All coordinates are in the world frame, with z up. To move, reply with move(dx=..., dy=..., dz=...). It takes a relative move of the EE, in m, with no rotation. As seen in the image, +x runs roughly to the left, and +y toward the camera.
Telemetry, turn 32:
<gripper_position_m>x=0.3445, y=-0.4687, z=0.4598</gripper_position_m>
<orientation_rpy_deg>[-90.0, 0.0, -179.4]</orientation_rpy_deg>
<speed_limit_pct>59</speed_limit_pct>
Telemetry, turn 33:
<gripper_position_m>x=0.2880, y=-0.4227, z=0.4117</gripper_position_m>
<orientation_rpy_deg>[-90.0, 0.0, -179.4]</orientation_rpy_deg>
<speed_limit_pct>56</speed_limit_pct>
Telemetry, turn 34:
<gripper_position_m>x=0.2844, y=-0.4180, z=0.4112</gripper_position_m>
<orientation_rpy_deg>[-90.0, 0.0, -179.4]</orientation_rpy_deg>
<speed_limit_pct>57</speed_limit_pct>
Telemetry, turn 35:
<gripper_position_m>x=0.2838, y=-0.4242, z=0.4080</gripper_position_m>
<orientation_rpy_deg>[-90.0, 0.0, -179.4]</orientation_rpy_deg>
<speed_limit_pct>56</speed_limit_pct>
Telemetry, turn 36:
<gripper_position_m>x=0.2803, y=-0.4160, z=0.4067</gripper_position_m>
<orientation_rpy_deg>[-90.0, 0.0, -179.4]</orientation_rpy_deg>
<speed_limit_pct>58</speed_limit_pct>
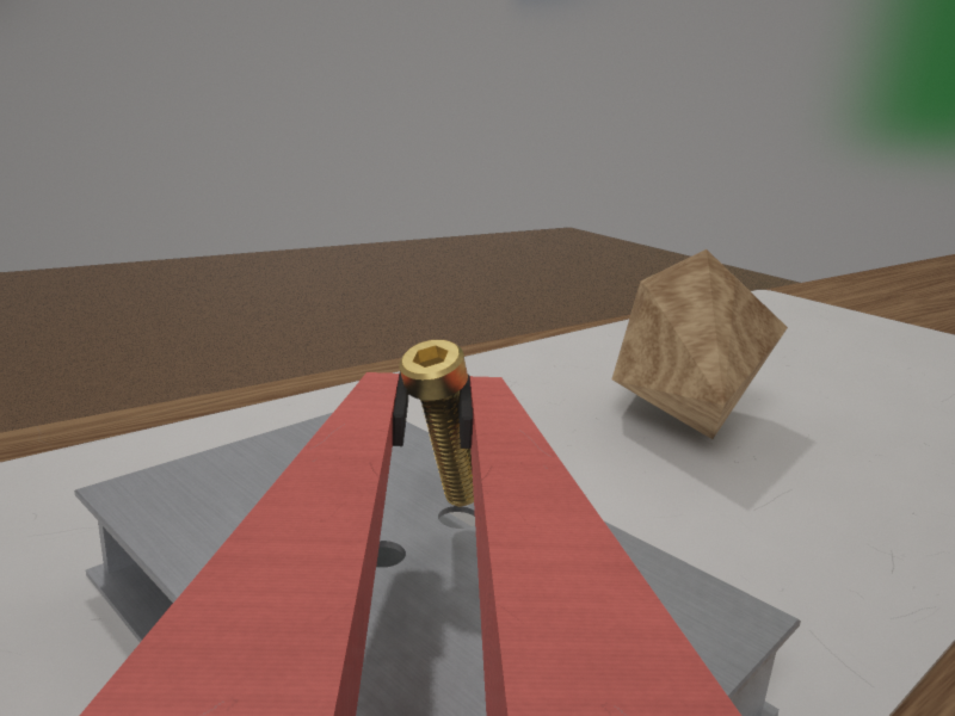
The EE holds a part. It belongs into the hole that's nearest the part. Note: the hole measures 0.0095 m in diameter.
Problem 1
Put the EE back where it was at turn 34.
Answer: move(dx=0.0041, dy=-0.0020, dz=0.0045)
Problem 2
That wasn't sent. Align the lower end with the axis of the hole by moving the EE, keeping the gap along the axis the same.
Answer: move(dx=0.0005, dy=-0.0048, dz=0.0000)
